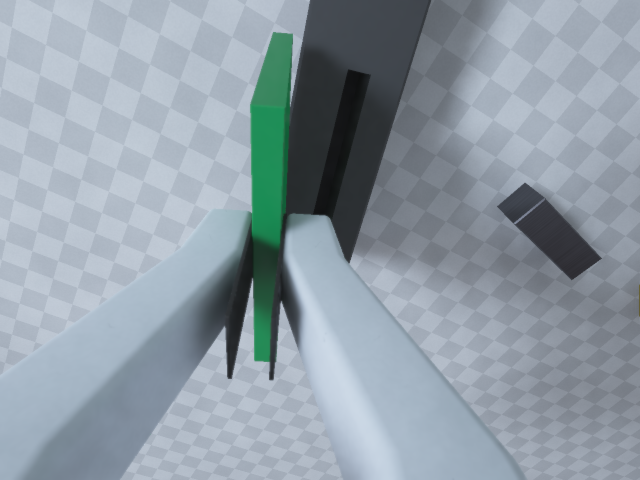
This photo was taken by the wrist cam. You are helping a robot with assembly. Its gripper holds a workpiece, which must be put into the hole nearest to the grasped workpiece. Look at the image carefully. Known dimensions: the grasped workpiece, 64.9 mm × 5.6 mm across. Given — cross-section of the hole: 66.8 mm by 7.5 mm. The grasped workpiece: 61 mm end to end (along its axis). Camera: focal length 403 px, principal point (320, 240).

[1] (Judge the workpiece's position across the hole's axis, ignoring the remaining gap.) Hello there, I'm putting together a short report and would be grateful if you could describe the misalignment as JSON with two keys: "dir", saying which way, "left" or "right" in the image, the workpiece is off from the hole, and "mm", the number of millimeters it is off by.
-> {"dir": "left", "mm": 18}
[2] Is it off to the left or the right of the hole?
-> left
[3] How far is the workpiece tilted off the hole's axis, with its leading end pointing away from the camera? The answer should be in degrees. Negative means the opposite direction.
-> -7.5
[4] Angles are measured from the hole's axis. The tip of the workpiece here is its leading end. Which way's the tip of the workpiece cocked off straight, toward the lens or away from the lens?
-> Toward
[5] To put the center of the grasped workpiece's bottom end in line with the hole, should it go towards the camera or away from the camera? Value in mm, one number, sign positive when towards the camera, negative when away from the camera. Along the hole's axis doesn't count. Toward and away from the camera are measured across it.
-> -12
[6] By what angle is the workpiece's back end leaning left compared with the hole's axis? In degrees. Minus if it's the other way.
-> -0.5
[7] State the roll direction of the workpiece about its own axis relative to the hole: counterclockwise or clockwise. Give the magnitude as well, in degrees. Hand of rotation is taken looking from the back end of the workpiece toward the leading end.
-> 8.0 degrees counterclockwise
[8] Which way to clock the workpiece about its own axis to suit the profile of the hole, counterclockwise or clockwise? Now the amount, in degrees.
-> 8.0 degrees clockwise
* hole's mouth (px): (334, 170)
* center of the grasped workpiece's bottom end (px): (279, 142)
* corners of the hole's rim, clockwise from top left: (348, 69), (370, 74), (323, 251), (304, 248)
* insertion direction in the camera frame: [-0.03, -0.49, 0.87]
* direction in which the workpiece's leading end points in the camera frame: [-0.03, -0.60, 0.80]
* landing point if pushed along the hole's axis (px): (281, 137)
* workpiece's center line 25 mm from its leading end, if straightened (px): (274, 168)
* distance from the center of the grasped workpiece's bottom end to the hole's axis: 22 mm
